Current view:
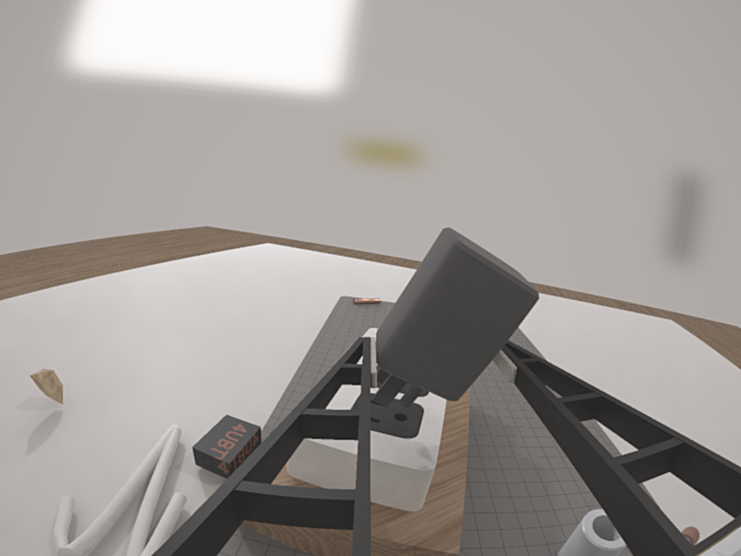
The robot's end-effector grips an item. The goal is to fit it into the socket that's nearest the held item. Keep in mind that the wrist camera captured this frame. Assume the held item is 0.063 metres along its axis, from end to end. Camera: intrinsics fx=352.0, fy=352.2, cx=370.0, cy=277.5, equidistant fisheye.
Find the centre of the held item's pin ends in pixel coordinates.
x=391, y=397

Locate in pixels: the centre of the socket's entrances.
x=386, y=413

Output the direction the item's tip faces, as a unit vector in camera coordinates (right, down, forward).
[-0.49, 0.81, 0.32]

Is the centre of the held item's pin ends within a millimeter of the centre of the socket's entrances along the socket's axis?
no

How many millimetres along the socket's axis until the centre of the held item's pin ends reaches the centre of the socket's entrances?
12.0 mm

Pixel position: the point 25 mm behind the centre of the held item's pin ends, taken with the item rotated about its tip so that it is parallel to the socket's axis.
x=401, y=337

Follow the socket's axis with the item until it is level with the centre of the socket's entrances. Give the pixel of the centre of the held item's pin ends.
x=386, y=422

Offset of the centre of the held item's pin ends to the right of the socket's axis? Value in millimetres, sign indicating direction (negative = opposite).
0.7

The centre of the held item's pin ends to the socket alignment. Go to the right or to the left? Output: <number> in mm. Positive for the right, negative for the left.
-0.7

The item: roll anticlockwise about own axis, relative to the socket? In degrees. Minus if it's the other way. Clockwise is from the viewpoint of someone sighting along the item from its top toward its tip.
15

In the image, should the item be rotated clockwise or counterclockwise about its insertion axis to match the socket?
clockwise

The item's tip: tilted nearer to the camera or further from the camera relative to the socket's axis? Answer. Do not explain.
further

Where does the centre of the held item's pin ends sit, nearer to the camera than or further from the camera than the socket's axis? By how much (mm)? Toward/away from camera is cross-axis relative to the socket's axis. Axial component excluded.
6.0 mm nearer

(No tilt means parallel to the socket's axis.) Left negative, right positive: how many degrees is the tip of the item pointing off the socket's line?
-23°

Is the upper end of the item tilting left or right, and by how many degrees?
Right, 23 degrees
